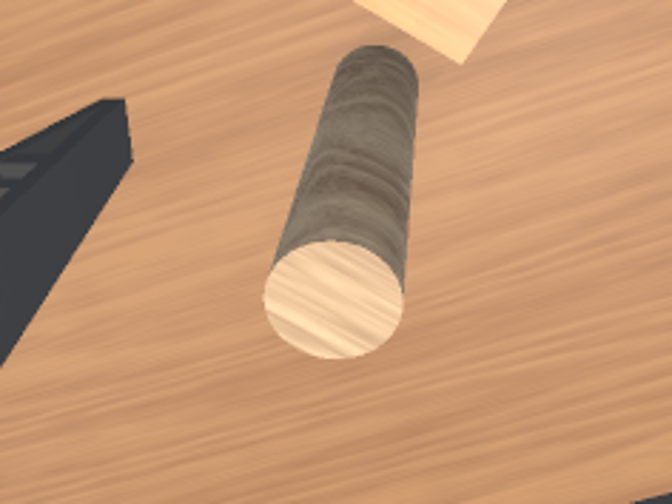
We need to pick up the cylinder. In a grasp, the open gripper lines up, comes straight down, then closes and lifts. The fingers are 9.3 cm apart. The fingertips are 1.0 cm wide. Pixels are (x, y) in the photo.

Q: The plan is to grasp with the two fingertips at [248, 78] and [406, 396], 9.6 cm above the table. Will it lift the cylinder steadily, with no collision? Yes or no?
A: Yes
